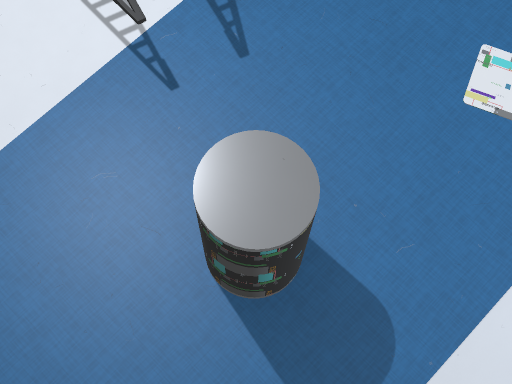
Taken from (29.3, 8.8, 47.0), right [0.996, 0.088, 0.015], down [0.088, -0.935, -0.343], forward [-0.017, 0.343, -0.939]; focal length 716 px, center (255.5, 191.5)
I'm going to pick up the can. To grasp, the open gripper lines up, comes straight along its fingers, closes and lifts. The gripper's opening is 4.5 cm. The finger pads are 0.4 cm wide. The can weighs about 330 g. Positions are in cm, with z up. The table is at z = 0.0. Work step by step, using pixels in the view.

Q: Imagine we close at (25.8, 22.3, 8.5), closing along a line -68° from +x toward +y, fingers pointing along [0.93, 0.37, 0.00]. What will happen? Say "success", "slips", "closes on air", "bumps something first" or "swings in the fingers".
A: Open fingertips: (195, 161) and (216, 232)
Their height above the table: 8.5 cm
Way in: a finger hits the can at (203, 237).
Answer: bumps something first
